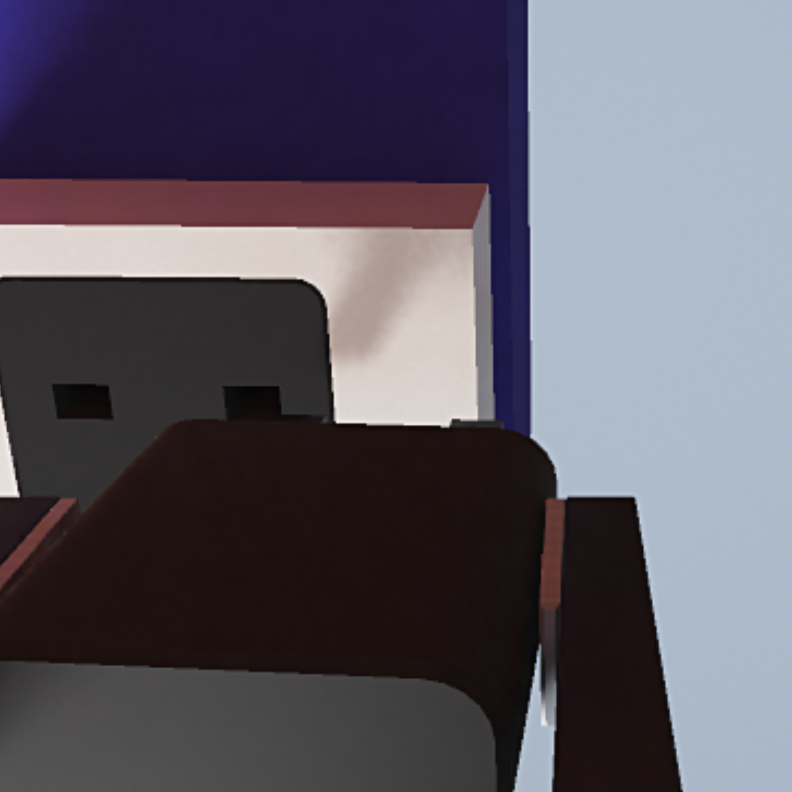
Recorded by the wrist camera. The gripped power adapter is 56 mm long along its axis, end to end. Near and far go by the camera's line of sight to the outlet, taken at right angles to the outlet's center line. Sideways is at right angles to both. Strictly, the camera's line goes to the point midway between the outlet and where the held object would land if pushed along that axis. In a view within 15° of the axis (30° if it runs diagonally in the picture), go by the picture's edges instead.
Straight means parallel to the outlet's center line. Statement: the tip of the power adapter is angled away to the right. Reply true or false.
true
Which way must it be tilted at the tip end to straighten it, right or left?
left
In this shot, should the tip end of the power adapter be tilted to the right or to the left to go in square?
It should be tilted to the left.
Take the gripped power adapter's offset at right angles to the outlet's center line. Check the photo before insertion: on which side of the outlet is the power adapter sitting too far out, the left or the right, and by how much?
The right, 25.6 mm
